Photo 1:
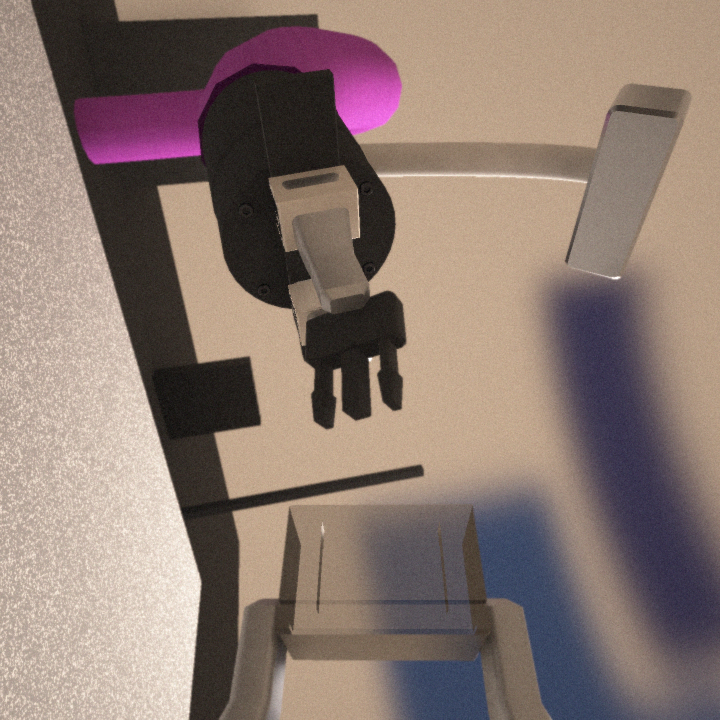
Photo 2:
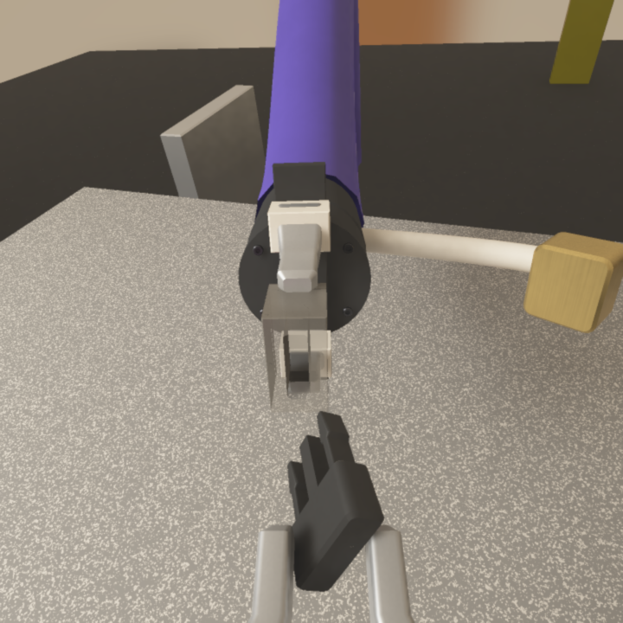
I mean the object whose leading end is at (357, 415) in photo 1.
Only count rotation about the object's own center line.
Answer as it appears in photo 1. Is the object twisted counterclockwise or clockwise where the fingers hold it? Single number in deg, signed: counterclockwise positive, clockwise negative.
+27
